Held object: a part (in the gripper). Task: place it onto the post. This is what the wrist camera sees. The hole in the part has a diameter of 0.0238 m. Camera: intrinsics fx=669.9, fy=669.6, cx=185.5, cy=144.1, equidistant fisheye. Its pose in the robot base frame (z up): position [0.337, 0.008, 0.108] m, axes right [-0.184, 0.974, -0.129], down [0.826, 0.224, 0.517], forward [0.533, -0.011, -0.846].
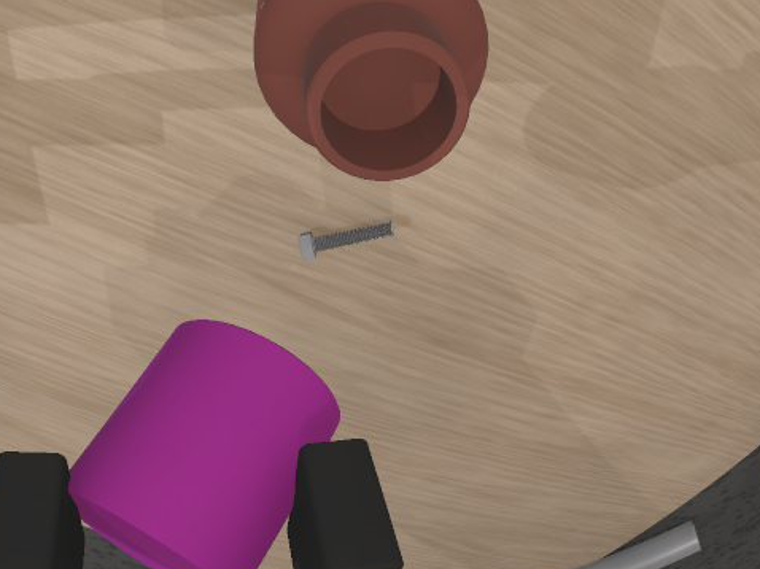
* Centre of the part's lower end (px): (254, 381)
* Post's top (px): (389, 112)
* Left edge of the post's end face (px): (308, 118)
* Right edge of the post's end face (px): (467, 106)
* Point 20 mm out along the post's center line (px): (413, 201)
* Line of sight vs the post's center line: 30 degrees
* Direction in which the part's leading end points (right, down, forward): [0.52, -0.60, 0.61]
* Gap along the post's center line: 1.88 cm
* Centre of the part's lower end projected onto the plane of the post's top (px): (260, 289)
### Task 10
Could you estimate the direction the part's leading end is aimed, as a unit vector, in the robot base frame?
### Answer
[-0.26, 0.37, -0.89]
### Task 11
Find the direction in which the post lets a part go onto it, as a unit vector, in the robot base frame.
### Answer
[0.00, 0.00, -1.00]
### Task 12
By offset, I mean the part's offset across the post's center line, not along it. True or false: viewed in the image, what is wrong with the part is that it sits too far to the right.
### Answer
False
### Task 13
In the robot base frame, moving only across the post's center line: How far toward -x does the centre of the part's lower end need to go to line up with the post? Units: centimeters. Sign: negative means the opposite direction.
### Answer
3.54
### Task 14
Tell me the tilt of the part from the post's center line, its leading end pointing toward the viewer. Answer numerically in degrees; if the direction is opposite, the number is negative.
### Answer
8
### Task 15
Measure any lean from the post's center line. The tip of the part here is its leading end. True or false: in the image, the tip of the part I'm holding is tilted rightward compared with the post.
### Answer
True
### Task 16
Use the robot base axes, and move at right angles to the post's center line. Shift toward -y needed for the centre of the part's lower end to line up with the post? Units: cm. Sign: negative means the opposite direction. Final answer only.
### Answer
-0.86
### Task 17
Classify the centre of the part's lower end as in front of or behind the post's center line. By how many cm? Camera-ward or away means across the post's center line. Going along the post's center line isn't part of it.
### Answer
3.03 cm behind
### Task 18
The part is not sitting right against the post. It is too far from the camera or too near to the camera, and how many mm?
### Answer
Too far from the camera, by 30.3 mm.
